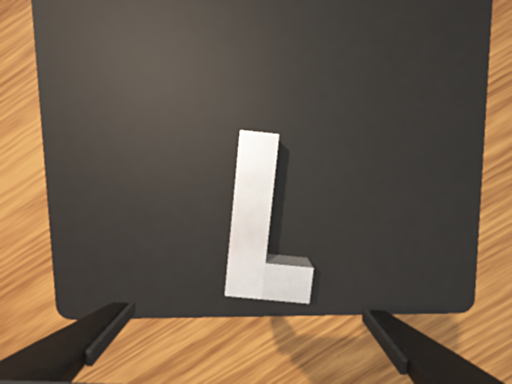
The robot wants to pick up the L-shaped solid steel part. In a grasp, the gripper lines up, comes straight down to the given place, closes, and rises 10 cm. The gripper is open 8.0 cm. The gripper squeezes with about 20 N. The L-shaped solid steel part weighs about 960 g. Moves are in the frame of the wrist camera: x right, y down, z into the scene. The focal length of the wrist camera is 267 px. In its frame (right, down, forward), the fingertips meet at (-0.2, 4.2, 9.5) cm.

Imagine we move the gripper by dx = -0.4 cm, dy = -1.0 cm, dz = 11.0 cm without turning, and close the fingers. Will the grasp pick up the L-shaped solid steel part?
No
